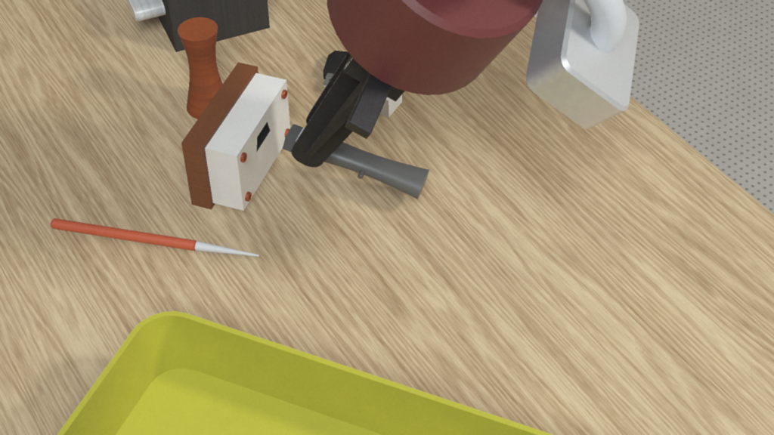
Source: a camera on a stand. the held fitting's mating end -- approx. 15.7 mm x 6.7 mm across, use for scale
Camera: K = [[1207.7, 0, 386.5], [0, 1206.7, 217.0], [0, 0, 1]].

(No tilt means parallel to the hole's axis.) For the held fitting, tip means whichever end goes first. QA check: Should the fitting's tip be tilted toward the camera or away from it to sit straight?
The tip should be tilted 9° away from the camera.
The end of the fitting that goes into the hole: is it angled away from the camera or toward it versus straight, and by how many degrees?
Toward the camera, 9°
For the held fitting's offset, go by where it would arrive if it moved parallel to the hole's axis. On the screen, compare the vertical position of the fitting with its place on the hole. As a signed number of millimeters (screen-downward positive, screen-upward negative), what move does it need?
+3.3 mm
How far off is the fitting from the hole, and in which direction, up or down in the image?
3.3 mm up
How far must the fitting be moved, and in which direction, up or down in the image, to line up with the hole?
3.3 mm down
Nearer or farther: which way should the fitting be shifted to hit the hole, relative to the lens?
Nearer
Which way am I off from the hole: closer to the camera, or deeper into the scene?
Deeper into the scene.
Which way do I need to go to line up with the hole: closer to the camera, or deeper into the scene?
Closer to the camera.
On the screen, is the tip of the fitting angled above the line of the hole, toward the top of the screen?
Yes
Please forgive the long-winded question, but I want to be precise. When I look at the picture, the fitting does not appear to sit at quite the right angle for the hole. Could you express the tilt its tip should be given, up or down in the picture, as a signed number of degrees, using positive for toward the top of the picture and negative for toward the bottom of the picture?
-7°
